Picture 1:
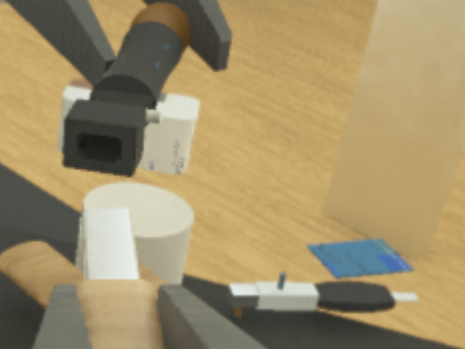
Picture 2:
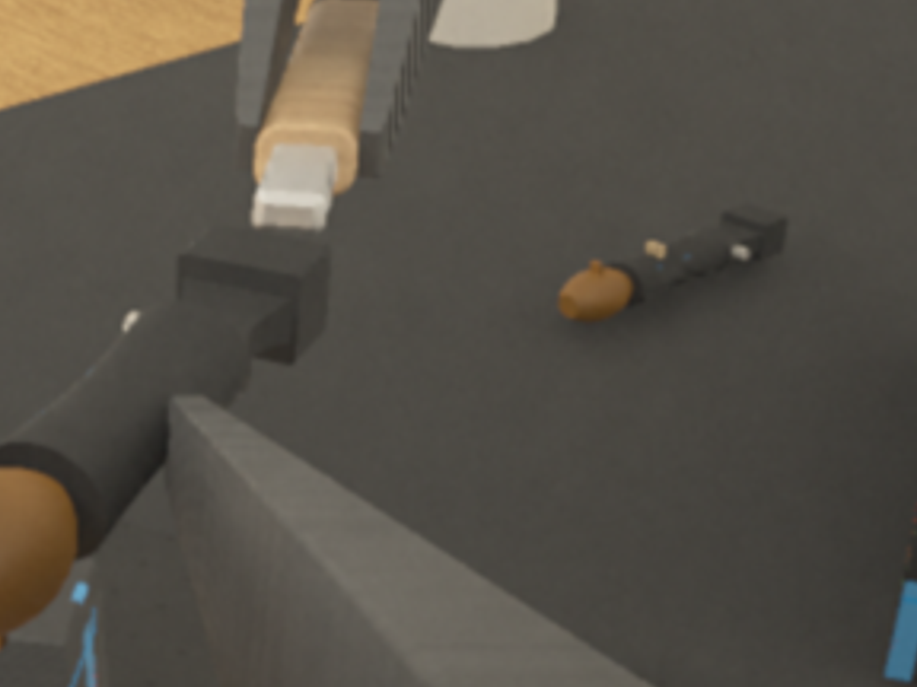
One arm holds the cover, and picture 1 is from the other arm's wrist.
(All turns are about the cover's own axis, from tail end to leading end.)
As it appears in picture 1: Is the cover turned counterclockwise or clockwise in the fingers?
Clockwise
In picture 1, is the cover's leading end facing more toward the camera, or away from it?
Toward
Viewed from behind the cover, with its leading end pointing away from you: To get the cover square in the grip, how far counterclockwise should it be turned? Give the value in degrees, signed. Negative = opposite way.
-3.9
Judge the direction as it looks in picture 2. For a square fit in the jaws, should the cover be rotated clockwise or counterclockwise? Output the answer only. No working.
Clockwise
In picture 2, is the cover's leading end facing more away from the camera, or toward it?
Away
